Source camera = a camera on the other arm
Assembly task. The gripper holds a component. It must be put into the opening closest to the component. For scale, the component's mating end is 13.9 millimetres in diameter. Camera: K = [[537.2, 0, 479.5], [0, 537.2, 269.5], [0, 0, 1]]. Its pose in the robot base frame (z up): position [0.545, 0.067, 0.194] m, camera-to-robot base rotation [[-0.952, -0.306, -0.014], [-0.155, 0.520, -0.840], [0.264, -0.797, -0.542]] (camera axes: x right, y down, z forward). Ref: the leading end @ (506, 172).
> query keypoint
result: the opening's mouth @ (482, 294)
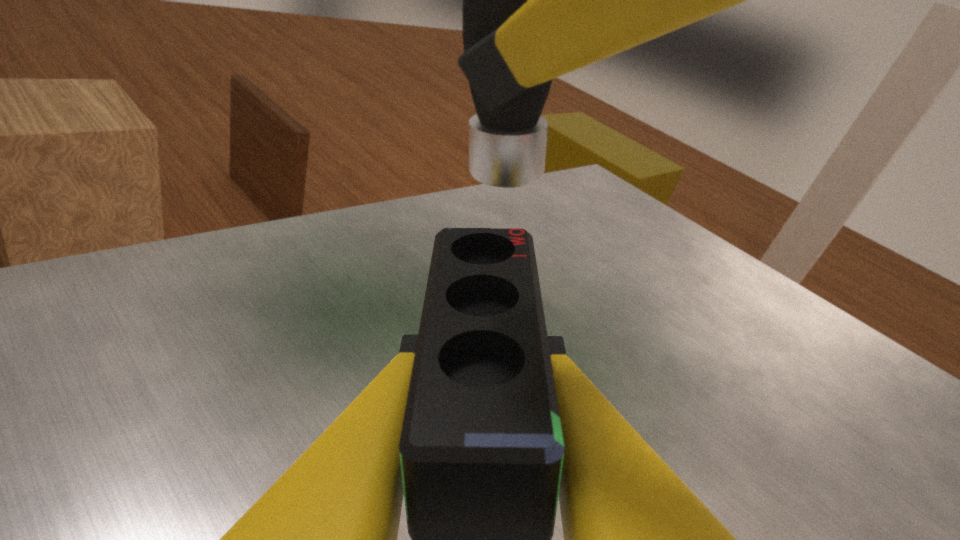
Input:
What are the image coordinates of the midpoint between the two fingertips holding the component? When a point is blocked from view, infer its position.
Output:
(486, 68)
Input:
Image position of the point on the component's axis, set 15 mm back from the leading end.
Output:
(509, 90)
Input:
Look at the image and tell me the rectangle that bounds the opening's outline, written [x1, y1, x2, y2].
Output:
[445, 274, 519, 316]
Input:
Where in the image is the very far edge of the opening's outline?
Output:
(483, 274)
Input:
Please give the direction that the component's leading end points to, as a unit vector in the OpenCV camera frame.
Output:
[-0.01, 0.83, 0.56]
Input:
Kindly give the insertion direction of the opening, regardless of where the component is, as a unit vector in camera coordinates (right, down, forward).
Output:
[-0.01, 0.85, 0.53]
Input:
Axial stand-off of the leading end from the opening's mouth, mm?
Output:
28.2 mm
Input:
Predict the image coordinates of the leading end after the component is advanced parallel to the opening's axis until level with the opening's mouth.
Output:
(502, 296)
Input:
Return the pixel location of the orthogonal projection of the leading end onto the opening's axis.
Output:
(483, 170)
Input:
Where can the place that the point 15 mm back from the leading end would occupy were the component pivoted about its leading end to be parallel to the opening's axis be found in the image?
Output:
(509, 89)
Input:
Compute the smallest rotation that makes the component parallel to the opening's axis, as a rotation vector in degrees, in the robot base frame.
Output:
[2, 0, -1]
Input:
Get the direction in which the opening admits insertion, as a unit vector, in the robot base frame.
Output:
[-0.26, 0.00, -0.97]
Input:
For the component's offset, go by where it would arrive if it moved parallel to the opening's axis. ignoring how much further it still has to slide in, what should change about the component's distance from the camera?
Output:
make it farther
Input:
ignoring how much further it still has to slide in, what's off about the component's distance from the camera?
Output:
it's too close
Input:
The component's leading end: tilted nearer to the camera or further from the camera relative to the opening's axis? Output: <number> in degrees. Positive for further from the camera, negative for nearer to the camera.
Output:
2
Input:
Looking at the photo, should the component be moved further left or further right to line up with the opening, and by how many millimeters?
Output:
Further left, 4.3 mm
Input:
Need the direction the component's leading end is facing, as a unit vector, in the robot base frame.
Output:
[-0.25, -0.04, -0.97]
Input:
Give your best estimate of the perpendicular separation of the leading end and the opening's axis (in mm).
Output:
4.4
